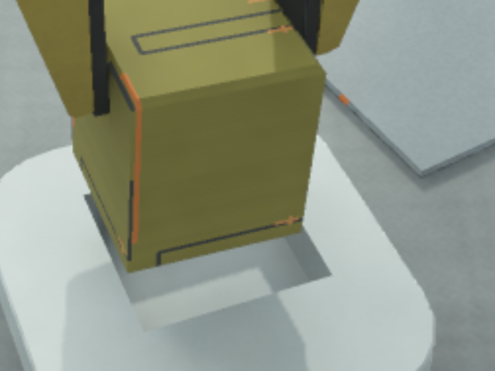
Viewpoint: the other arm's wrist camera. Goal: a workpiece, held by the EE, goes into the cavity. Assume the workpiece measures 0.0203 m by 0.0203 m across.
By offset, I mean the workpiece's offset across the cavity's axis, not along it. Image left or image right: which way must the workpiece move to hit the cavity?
Image right
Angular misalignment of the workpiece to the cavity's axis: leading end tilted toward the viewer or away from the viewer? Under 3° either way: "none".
none
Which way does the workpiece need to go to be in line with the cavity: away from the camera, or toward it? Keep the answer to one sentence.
It needs to go toward the camera.
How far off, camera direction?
0.8 mm too far from the camera.
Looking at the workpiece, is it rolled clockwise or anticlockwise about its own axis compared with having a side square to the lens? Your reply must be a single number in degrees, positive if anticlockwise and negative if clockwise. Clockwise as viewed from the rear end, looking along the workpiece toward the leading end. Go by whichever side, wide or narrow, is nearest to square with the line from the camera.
+23
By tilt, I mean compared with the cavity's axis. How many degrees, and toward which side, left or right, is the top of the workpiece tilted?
4 degrees, right
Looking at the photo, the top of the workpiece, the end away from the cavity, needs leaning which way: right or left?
left
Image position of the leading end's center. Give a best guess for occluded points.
(183,195)
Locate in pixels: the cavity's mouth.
(203,233)
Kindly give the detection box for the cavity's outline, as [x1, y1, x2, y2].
[82, 147, 332, 332]
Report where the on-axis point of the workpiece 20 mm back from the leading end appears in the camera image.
(192,56)
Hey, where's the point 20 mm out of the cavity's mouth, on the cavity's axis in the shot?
(201,104)
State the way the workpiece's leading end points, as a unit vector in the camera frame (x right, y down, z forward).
[-0.05, 0.72, 0.70]
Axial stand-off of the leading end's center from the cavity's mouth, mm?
5.6 mm
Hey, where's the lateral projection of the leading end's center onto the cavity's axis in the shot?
(203,200)
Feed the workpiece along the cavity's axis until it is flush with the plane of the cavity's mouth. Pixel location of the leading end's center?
(184,229)
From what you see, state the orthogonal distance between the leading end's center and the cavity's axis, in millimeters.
2.4 mm
